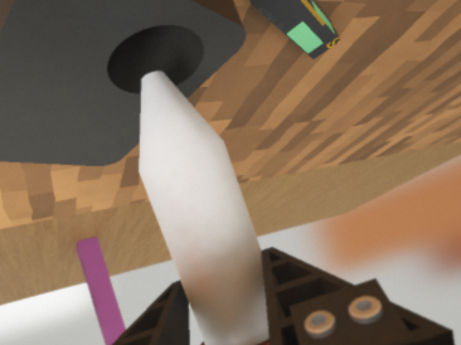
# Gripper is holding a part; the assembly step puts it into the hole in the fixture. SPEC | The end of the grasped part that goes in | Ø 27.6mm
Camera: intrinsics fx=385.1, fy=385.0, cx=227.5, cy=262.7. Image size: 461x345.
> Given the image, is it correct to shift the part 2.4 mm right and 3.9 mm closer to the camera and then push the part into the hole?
Not yet. Swing the part's back end 14° closer to the camera, pivoting on its tip. Then make that move, and guide it straight in.

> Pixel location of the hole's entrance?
(156, 63)

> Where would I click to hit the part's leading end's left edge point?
(141, 80)

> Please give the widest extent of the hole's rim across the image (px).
100 px

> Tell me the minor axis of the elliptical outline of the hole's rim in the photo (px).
64 px

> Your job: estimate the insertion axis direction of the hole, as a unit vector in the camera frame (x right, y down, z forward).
[-0.32, -0.94, 0.09]

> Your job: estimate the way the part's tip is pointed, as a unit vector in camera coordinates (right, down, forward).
[-0.33, -0.93, -0.15]

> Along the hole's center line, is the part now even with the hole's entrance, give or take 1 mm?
yes

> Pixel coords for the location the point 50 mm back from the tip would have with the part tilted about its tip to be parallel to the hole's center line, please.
(206, 233)

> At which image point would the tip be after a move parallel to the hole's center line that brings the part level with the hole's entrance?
(151, 73)
